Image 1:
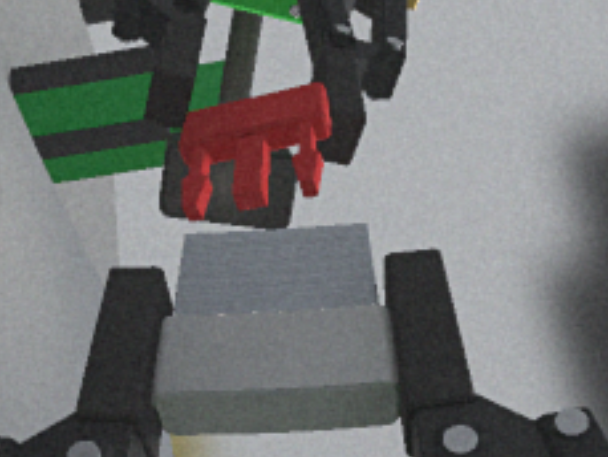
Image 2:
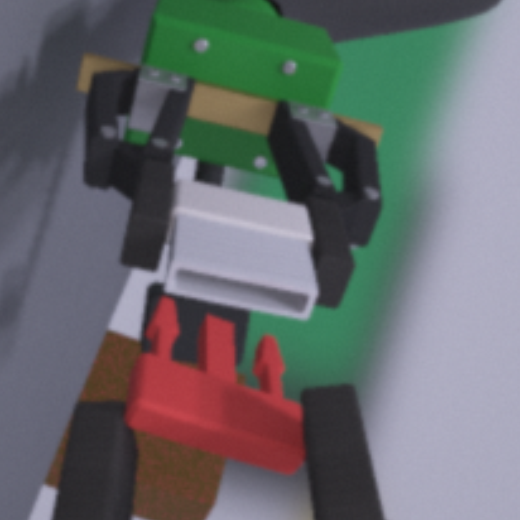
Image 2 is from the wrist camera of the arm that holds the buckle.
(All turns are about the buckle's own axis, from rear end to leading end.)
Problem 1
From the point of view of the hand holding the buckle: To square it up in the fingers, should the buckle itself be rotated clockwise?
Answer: No
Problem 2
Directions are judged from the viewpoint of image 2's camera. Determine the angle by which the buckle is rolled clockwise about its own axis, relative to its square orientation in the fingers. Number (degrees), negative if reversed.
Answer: 30.4
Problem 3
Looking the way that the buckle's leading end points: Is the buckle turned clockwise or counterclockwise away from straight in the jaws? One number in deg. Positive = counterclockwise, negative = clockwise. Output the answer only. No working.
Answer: -30.4
